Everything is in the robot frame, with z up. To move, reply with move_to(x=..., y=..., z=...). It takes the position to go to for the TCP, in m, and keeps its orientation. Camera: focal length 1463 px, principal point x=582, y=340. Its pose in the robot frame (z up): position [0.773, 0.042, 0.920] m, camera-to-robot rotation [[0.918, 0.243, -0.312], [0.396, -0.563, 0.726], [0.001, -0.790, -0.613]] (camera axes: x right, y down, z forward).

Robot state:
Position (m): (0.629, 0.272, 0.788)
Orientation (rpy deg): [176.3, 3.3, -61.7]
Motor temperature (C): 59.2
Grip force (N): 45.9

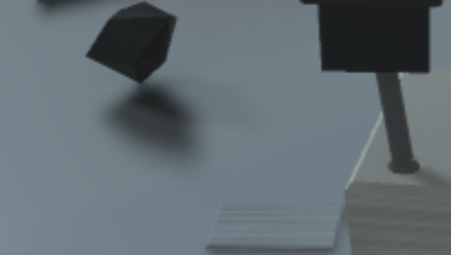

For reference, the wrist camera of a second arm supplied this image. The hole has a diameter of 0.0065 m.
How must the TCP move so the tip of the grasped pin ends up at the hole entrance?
move_to(x=0.629, y=0.272, z=0.788)

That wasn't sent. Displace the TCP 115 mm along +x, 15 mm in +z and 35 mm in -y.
move_to(x=0.744, y=0.237, z=0.803)
